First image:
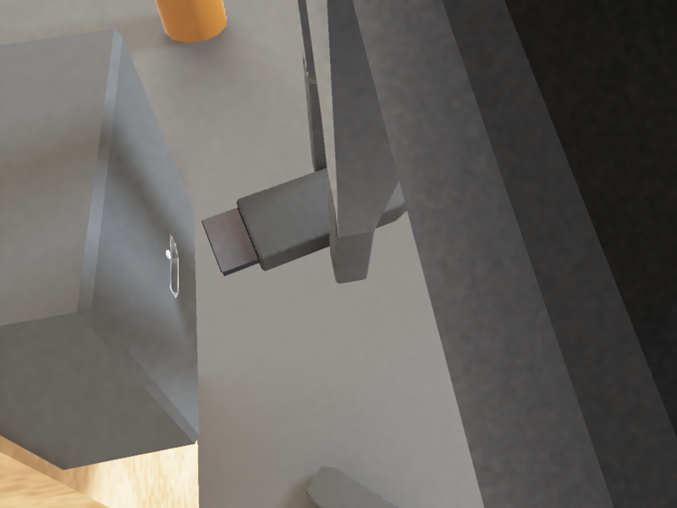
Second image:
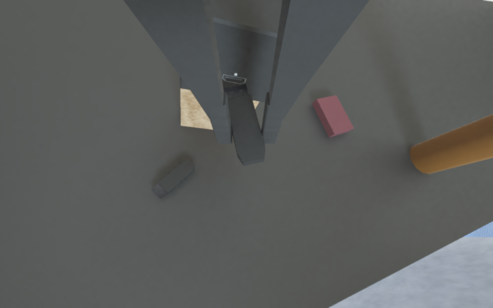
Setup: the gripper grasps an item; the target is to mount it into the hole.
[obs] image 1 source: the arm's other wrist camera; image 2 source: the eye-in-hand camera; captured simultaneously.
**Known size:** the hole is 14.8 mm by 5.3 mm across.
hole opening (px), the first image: (174, 268)
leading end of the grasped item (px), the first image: (212, 249)
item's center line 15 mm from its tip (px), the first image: (273, 227)
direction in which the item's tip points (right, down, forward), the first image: [-0.91, 0.36, -0.20]
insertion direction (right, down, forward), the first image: [-0.98, 0.17, -0.07]
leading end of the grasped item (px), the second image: (235, 87)
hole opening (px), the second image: (234, 79)
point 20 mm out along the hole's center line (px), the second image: (233, 105)
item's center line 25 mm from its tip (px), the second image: (243, 122)
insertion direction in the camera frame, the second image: [0.00, -0.93, 0.36]
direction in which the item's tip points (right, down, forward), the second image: [-0.23, -0.93, 0.29]
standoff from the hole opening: 1.01 cm
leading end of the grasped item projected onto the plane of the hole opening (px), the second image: (235, 75)
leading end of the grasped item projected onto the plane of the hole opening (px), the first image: (168, 257)

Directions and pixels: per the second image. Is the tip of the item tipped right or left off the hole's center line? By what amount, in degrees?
13° left

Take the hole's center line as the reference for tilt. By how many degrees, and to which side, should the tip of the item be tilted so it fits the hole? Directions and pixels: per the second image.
13° to the right

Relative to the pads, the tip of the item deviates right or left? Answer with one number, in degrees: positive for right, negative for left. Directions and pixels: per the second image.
-13

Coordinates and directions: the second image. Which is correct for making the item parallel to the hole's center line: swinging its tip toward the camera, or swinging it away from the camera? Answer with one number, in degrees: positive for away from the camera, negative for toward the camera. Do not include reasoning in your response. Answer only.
3

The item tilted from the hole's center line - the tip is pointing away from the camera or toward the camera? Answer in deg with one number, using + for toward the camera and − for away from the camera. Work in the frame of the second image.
3

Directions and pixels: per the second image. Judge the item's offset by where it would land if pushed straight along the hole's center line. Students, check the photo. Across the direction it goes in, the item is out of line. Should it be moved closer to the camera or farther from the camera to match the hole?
Farther

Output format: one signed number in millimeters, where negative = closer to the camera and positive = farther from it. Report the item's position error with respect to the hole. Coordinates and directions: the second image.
-4.4

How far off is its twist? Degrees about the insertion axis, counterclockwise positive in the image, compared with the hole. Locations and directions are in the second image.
+16

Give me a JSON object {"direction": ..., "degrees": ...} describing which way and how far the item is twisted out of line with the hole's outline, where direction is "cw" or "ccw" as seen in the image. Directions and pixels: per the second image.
{"direction": "ccw", "degrees": 16}

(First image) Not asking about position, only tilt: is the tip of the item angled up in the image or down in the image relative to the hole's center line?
down

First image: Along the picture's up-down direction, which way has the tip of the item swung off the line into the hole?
Downward
